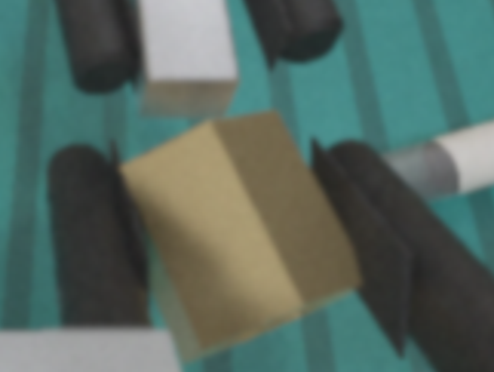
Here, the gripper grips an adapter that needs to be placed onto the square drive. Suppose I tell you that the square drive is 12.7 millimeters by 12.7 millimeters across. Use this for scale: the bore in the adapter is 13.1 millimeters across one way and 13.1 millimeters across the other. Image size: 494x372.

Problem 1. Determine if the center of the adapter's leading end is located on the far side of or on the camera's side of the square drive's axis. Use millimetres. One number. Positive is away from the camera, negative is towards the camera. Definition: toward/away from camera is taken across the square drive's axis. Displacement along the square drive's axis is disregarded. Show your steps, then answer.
Leading end at (190, 152), square drive at (187, 99)
Gap along the axis ≈ 6.8 mm
Pushed straight on, it lands at (183, 107)
Its miss has a component of 8.1 px away from the camera
Scale that way ≈ 3.02 px/mm
Offset = 8.1 / 3.02 = 2.7 mm
=> 2.7
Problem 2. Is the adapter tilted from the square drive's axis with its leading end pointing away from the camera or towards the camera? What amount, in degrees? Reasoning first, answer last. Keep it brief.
If it were straight, the adapter would be seen about 68° from end-on
It's seen about 77° from end-on
Its back end leans 77 - 68 = 9° away from the camera, so its leading end points towards the camera
=> Towards, 9°
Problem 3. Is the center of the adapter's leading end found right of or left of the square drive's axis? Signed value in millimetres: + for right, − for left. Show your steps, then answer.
Leading end at (190, 152), square drive at (187, 99)
Gap along the axis ≈ 6.8 mm
Pushed straight on, it lands at (183, 107)
Its miss has a component of 5.0 px left
Scale that way ≈ 7.14 px/mm
Offset = 5.0 / 7.14 = 0.7 mm
=> -0.7
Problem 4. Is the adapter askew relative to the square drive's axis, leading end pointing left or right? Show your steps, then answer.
Leading end at (190, 152)
20 mm back along its center line: (259, 294)
If it were straight, that would be at (211, 301)
The difference has a component of 49.9 px right
At about 8.0 px/mm, that's 49.9 / 8.0 = 6.2 mm
Its back end leans asin(6.2 / 20) = 18° that way, so its leading end points left
=> Left
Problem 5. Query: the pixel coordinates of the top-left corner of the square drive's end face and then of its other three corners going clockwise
(147, 79), (241, 77), (224, 117), (137, 119)
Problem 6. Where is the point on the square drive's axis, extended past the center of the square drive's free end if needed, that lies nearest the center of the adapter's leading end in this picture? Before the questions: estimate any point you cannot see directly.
(194, 144)
